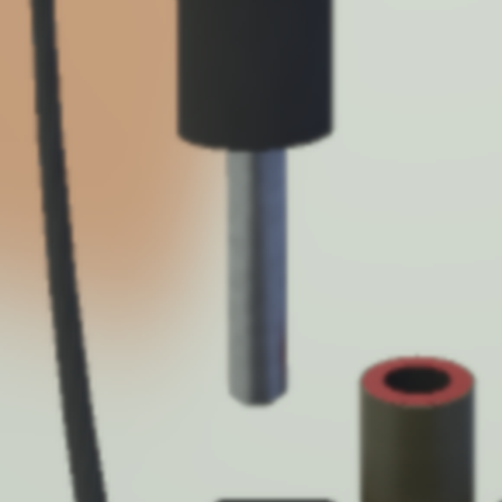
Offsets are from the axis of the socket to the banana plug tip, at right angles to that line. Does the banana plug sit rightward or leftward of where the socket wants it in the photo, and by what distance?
Leftward, 11 mm
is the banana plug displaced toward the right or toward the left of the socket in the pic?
toward the left
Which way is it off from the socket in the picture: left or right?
Left
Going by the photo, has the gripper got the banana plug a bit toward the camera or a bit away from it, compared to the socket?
A bit toward the camera, 2 mm.
